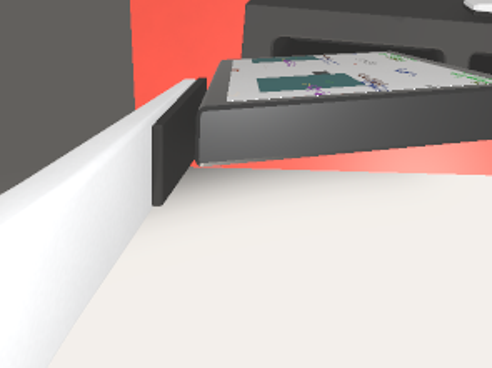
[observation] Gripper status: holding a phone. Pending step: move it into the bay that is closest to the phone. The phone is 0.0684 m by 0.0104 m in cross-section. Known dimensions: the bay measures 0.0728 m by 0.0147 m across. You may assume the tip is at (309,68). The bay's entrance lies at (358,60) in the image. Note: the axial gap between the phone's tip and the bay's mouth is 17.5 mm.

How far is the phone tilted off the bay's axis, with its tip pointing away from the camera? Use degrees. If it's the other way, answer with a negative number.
17
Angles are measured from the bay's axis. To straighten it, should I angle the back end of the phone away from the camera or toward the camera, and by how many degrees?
Away from the camera, 17 degrees
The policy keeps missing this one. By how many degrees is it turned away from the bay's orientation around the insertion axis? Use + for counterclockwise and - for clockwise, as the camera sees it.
5°
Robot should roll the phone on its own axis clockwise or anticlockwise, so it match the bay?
clockwise
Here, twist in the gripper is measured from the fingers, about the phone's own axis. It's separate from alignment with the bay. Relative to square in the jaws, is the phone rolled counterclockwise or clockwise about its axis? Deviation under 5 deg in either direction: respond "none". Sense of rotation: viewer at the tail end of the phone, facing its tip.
none
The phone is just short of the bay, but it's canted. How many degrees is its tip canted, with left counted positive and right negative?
+10°
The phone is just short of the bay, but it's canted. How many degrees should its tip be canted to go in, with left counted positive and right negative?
-10°
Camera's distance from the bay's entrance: 26.4 cm
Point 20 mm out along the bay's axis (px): (355,76)
